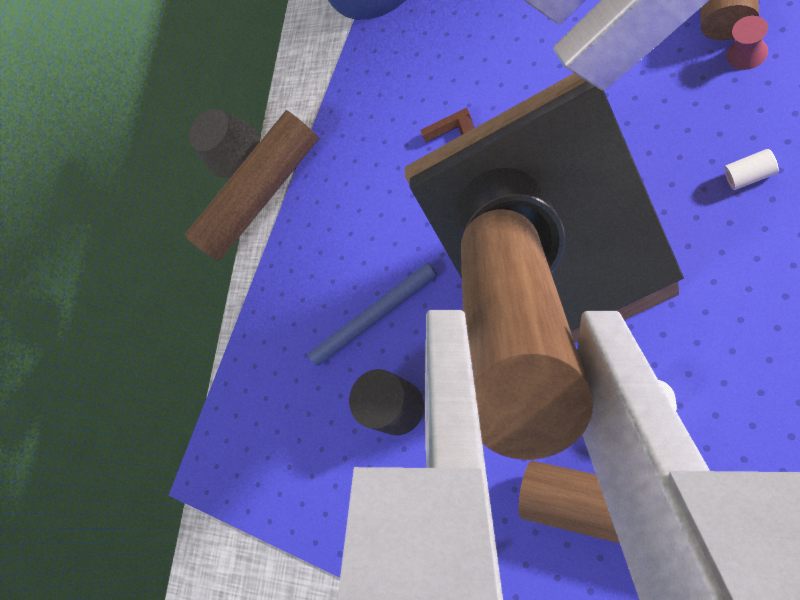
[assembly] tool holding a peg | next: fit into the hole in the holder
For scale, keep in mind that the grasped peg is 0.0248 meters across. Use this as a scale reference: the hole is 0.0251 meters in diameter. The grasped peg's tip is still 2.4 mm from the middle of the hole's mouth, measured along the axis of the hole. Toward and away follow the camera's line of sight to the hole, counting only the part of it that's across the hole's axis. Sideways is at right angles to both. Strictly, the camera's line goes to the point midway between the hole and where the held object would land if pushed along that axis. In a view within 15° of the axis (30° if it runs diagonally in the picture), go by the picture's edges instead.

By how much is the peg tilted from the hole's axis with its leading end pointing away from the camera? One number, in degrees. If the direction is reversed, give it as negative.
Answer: 1
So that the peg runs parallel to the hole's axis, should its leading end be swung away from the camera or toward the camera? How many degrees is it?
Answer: toward, 1 degree
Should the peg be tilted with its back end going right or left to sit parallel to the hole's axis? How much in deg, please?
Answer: right, 2 degrees
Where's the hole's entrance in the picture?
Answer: [513, 244]
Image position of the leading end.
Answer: [500, 247]
